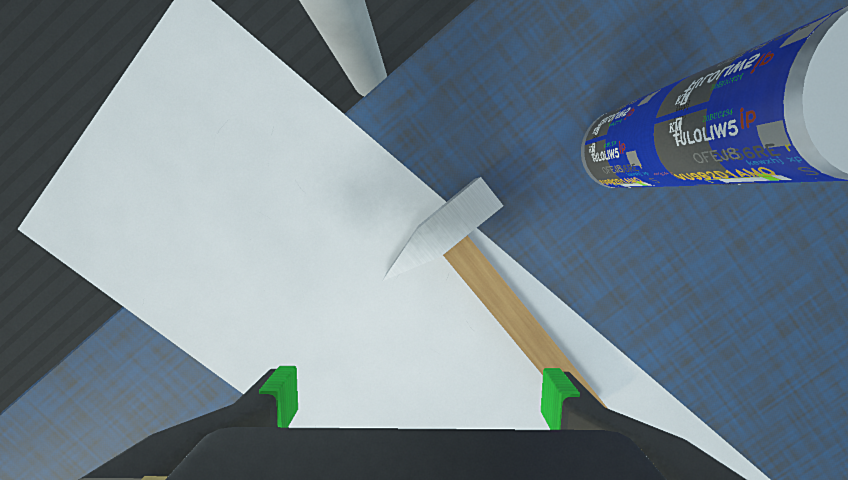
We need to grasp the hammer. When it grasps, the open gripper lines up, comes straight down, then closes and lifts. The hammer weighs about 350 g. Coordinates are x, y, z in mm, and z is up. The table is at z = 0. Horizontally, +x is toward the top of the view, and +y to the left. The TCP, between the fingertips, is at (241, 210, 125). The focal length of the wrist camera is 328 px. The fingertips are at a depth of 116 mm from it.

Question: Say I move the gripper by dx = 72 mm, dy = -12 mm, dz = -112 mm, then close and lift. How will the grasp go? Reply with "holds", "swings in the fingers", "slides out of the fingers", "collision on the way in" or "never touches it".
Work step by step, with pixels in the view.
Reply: Open fingertips: (374, 188) and (504, 189)
Their height above the table: 14 mm
Way in: clear.
The fingers overlap it by 10 mm from their tips.
They meet a corner or a slope.
That's too steep for friction to hold.
Answer: slides out of the fingers
